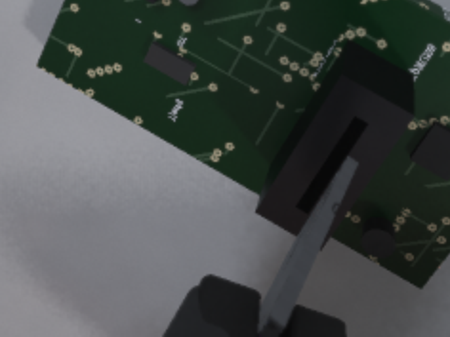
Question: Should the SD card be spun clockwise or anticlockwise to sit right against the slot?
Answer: clockwise

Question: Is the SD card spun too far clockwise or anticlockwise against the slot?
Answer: anticlockwise

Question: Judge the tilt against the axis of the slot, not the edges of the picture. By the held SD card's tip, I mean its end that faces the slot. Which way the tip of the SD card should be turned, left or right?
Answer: It should be turned to the left.

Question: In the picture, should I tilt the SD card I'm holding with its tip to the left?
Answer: Yes
